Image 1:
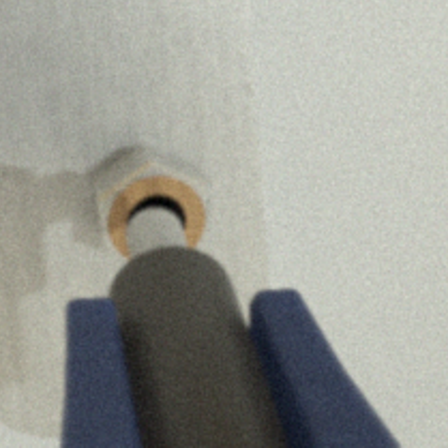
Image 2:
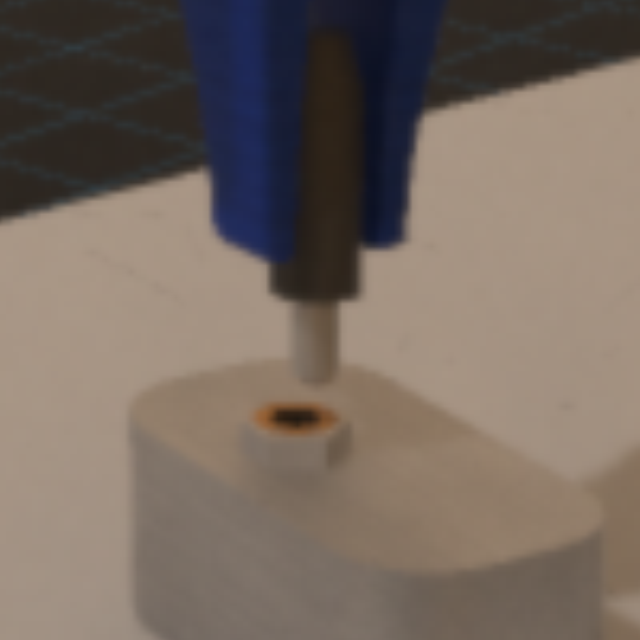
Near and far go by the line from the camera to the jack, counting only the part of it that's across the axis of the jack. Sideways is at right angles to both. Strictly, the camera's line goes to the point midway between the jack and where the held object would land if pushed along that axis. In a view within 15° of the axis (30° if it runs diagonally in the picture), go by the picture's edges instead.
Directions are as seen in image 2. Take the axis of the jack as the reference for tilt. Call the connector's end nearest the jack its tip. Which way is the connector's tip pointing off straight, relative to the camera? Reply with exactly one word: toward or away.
toward
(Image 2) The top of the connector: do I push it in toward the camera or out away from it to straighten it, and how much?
In toward the camera, 6 degrees
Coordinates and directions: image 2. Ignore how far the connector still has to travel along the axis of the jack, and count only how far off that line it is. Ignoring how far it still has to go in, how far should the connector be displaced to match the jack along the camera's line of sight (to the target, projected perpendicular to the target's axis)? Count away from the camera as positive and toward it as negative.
+1 mm
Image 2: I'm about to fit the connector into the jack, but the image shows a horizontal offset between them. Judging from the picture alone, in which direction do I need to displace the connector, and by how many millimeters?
Left, 2 mm.
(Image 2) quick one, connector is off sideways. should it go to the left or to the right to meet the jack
to the left
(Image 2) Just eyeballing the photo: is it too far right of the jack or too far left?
It's too far right.
